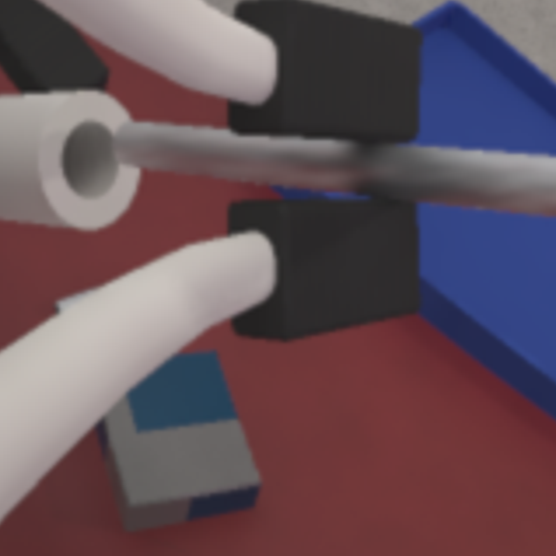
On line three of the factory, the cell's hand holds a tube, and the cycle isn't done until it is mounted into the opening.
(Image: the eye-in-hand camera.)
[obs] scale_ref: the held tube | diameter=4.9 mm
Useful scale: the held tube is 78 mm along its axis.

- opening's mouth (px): (91, 160)
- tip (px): (128, 143)
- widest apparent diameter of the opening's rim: 79 px
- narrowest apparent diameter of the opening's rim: 58 px
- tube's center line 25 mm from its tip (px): (262, 158)
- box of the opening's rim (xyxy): [61, 120, 119, 199]
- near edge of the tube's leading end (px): (112, 143)
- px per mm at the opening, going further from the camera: 6.6
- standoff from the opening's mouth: 7.2 mm
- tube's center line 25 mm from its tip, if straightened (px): (256, 144)
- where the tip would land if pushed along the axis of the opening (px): (98, 143)
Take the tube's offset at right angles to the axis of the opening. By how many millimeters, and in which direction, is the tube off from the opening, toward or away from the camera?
1.2 mm away from the camera
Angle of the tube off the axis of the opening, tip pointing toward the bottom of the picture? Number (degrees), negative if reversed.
-3
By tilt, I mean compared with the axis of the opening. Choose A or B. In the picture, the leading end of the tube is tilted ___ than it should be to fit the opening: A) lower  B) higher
B
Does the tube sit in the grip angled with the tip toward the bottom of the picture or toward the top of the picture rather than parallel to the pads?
up
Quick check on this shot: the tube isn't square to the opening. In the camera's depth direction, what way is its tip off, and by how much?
Toward the camera, 2°
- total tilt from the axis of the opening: 4°
